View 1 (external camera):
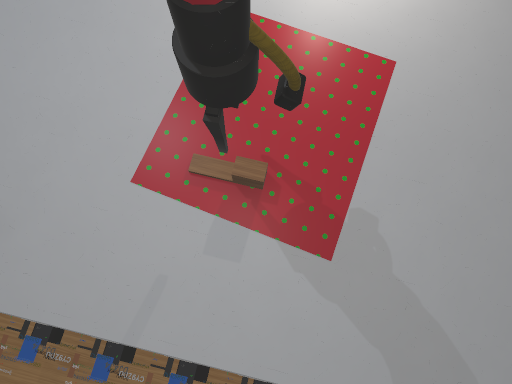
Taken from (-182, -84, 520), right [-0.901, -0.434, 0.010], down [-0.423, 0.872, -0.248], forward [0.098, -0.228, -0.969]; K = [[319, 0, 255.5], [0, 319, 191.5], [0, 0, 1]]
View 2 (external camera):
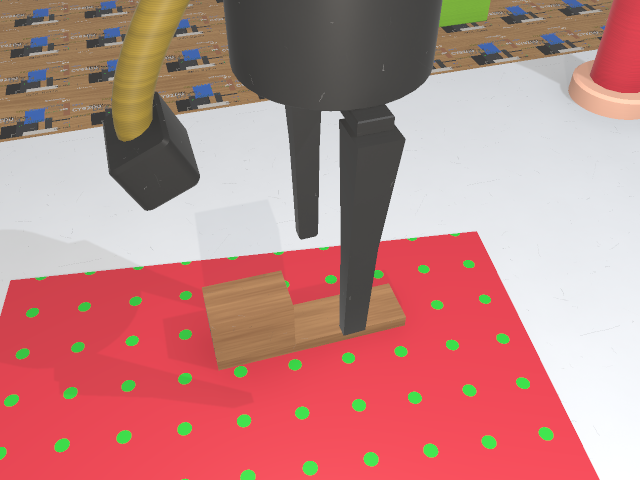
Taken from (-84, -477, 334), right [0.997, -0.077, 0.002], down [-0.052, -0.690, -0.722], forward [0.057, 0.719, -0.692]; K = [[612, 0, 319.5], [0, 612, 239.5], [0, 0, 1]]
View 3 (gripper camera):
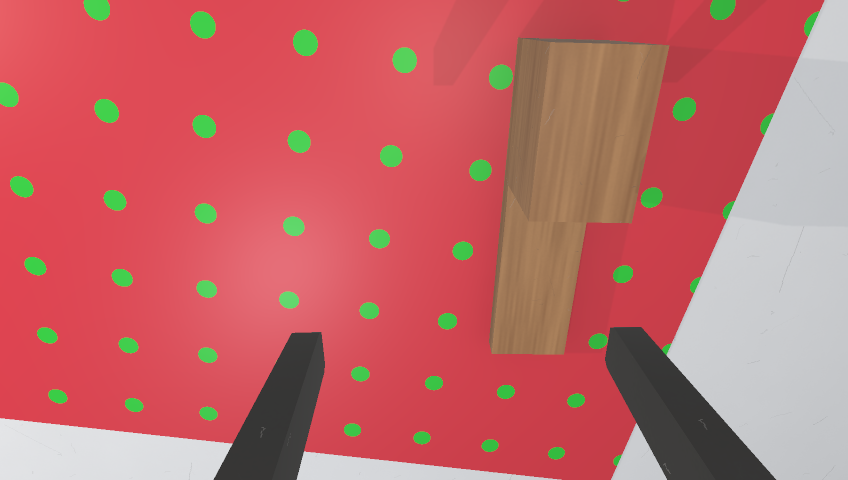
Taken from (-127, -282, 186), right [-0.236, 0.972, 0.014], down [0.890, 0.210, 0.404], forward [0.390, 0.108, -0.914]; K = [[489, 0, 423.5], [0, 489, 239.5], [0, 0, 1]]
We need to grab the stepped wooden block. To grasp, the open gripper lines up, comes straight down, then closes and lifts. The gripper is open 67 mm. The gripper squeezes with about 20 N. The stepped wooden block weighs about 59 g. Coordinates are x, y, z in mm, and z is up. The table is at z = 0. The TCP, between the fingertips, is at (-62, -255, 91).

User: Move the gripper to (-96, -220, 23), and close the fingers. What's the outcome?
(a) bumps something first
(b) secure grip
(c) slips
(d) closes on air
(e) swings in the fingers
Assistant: b

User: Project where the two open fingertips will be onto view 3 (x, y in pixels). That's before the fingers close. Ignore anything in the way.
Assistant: (474, 168) and (669, 165)

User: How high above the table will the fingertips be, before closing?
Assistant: 23 mm

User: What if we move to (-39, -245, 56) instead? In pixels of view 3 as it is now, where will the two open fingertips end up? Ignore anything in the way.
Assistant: (361, 344) and (569, 340)

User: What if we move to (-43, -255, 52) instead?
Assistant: (335, 322) and (542, 319)

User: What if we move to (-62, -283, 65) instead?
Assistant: (239, 272) and (480, 268)

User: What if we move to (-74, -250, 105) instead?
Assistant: (343, 349) and (677, 344)

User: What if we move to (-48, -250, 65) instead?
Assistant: (348, 337) and (574, 333)

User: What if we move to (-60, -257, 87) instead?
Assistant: (318, 343) and (592, 338)

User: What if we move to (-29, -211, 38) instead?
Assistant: (451, 355) and (631, 352)
